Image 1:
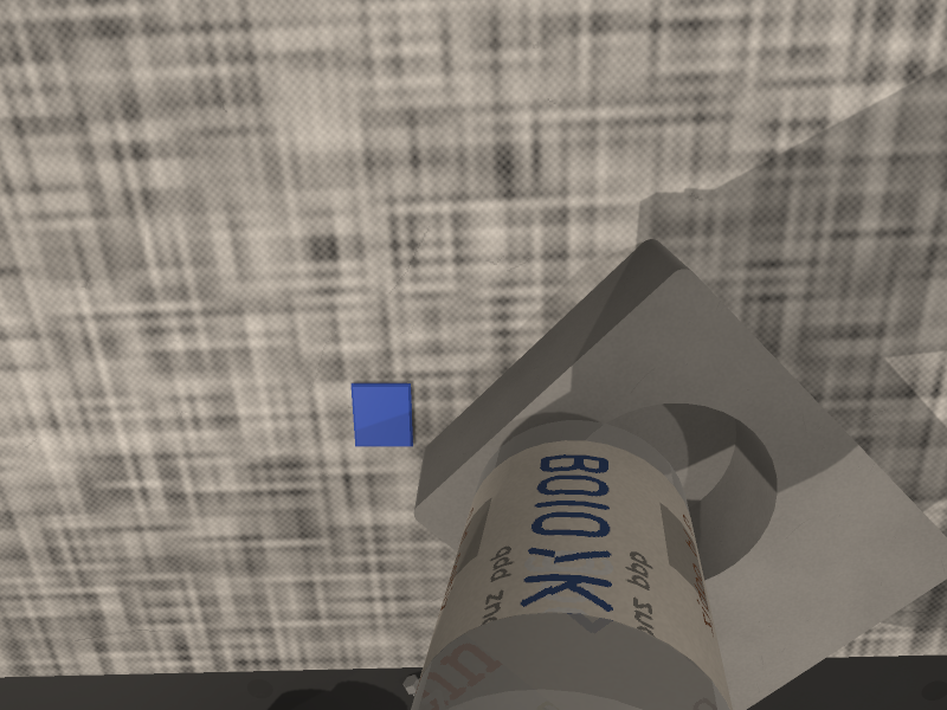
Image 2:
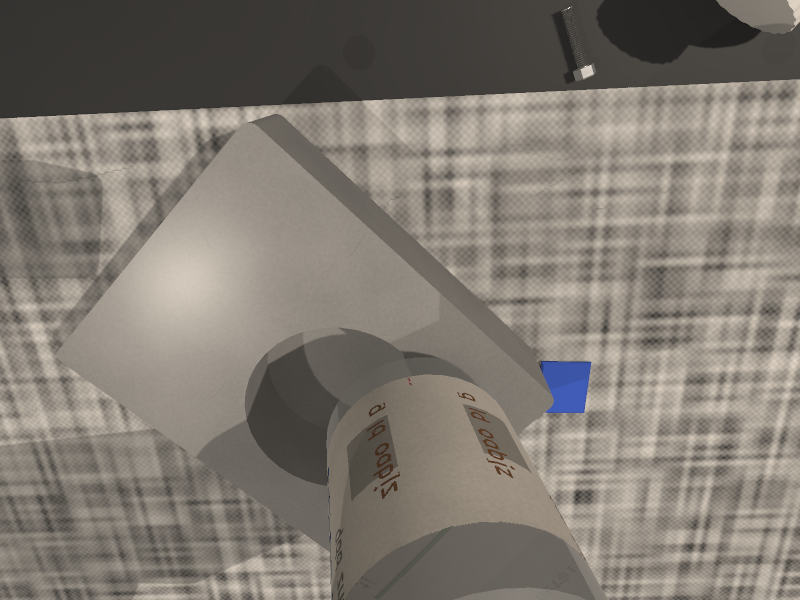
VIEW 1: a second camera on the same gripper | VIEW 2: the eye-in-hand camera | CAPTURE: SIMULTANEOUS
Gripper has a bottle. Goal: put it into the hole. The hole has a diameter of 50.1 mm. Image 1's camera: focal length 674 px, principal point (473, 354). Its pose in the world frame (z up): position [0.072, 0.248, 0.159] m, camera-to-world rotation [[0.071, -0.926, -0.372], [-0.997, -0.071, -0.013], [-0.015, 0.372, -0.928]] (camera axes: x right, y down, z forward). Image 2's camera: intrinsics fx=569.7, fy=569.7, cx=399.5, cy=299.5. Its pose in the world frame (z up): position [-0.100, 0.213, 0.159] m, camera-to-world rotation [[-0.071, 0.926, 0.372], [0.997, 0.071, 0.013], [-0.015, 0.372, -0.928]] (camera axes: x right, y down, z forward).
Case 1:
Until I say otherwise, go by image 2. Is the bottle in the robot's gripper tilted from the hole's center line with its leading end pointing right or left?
left

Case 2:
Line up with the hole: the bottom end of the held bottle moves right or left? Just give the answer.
left

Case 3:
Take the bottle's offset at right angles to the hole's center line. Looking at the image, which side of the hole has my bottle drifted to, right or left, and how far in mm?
Right, 20.7 mm

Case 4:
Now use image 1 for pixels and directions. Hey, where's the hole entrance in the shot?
(665, 502)

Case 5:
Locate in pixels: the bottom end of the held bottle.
(578, 508)

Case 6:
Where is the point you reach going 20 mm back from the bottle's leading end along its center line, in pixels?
(576, 568)

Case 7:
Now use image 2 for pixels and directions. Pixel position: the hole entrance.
(337, 412)

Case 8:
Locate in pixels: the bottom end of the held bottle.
(414, 431)

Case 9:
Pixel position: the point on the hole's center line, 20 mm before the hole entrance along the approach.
(327, 459)

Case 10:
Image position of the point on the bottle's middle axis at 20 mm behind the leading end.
(428, 482)

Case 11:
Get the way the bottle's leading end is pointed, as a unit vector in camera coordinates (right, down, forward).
[-0.14, -0.37, 0.92]

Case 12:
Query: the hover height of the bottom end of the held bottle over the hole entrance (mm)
5.8

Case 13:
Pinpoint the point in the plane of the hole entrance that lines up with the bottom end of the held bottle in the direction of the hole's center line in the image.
(414, 419)

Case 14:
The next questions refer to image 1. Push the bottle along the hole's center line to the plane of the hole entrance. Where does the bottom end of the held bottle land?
(575, 493)

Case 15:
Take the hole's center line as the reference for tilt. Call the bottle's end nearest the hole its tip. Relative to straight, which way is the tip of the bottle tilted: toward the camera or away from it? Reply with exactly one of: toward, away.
away

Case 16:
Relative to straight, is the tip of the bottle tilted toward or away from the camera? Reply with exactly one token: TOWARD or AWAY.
AWAY

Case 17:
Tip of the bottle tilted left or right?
Right
